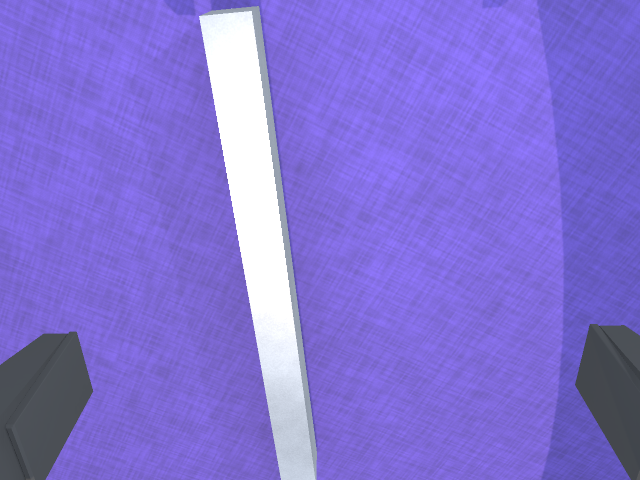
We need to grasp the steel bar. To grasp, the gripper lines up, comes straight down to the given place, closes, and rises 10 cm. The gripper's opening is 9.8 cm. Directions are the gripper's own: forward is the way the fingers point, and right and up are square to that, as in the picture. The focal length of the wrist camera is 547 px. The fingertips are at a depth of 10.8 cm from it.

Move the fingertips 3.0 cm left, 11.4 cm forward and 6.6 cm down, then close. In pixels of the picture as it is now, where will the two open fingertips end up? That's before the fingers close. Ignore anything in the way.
(151, 313) and (374, 309)

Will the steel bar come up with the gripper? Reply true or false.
false
